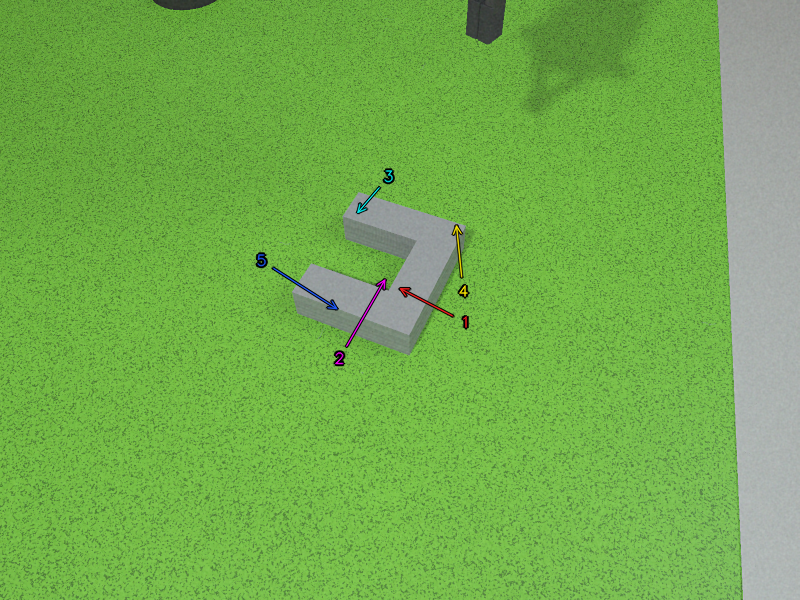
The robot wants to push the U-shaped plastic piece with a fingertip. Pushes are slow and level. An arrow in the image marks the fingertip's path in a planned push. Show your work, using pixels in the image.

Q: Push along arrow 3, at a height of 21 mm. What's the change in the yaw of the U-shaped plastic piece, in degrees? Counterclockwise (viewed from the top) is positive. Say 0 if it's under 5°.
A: Center of mass: [390, 271]
Path: [379, 187] to [357, 212]
Looking along the push, its line passes 52 mm right of the center of mass.
Pushing on the right turns it counterclockwise.
Answer: 13
